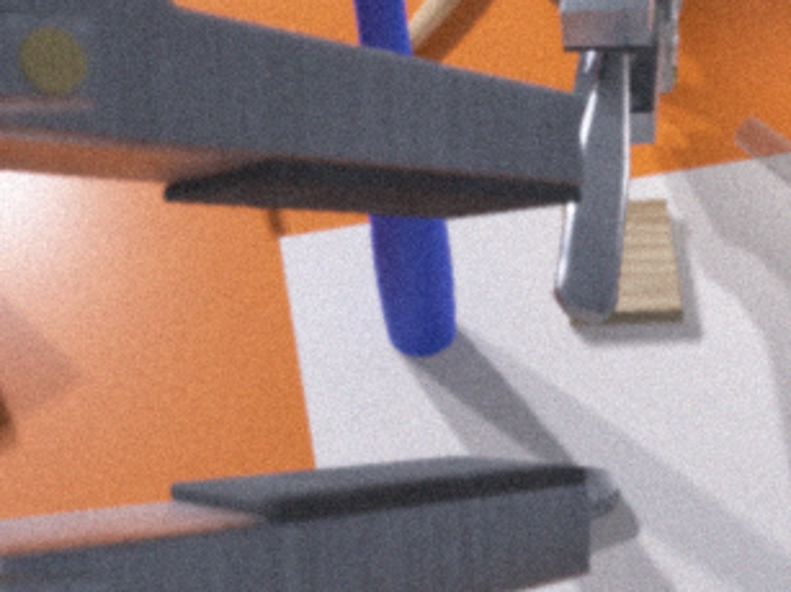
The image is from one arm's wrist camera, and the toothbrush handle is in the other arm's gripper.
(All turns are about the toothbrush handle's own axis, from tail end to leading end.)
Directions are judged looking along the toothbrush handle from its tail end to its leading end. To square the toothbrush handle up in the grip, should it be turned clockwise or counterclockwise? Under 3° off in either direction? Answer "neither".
Clockwise
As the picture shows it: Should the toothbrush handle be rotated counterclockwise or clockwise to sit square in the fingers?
Counterclockwise
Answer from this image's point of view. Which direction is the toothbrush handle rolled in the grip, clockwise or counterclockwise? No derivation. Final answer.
Clockwise
